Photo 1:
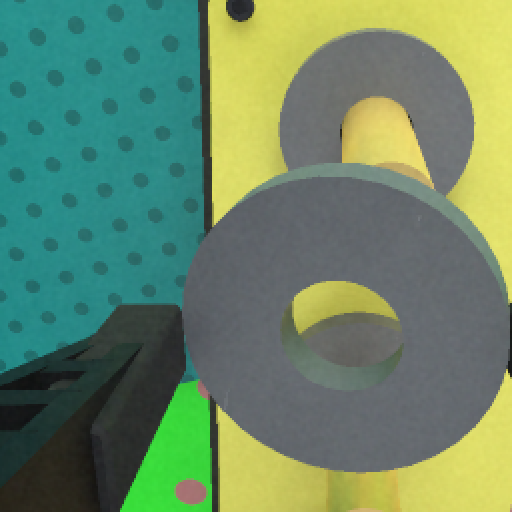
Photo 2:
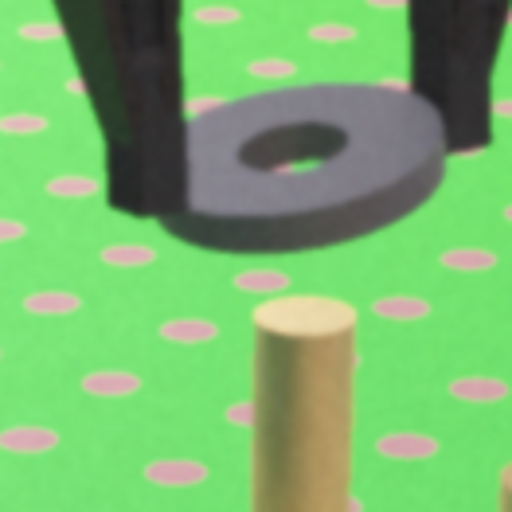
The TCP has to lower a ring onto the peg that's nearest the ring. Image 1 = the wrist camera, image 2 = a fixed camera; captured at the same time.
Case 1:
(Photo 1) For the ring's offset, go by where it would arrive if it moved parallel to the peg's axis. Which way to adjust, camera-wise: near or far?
Near.
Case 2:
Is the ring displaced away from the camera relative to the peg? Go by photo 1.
Yes
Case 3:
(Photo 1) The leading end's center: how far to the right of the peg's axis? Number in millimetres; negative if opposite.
-6
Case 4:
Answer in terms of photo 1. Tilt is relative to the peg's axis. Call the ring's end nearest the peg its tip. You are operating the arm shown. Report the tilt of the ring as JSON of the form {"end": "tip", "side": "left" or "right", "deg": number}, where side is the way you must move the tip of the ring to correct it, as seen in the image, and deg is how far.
{"end": "tip", "side": "left", "deg": 10.9}
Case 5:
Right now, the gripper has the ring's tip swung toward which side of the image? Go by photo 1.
Right
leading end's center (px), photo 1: (350, 315)
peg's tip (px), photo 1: (390, 209)
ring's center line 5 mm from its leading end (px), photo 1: (341, 336)
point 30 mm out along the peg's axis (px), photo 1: (408, 312)
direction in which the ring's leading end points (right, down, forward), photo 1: [0.16, -0.42, 0.89]
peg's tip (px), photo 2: (305, 315)
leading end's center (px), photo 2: (298, 187)
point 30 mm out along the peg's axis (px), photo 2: (312, 72)
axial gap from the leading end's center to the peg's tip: 19 mm
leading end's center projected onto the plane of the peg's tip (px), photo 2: (294, 339)
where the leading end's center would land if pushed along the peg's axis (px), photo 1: (348, 252)
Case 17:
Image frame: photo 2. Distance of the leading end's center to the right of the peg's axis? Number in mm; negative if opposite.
-1
